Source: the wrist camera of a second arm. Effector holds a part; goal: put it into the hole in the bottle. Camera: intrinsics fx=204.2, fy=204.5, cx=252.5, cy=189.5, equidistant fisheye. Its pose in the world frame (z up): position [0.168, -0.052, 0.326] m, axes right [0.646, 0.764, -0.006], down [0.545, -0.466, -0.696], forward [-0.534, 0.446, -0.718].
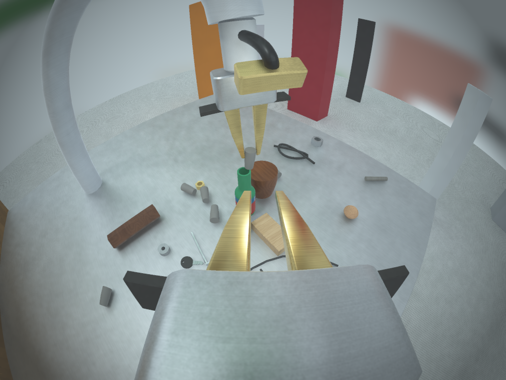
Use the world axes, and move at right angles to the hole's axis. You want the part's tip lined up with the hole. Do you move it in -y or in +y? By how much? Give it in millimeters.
-y, 12.5 mm

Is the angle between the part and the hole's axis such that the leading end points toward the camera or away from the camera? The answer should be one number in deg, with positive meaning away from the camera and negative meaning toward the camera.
-1

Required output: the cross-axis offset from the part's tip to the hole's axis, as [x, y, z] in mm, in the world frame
[2.3, -12.5, 0.0]

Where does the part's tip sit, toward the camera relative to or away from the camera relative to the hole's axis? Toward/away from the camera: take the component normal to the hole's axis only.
Away

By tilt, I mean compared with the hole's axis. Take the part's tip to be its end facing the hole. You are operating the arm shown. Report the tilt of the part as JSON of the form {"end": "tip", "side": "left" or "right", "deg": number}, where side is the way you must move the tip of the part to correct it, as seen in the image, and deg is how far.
{"end": "tip", "side": "right", "deg": 6}

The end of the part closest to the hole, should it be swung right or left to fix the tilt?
It should be swung right.

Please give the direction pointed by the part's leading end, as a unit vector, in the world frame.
[-0.04, -0.09, -0.99]

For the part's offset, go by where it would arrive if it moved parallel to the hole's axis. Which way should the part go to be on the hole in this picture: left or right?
left

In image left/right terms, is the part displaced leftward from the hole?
No
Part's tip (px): [248, 167]
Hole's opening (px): [243, 171]
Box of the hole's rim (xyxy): [238, 167, 249, 174]
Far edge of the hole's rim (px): [243, 167]
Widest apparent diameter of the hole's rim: 11 px
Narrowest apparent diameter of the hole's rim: 7 px
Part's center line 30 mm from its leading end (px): [250, 152]
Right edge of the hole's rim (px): [249, 171]
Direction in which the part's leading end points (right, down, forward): [-0.09, 0.71, 0.69]
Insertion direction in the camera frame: [0.01, 0.70, 0.72]
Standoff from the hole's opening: 0.9 mm
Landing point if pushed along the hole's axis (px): [248, 167]
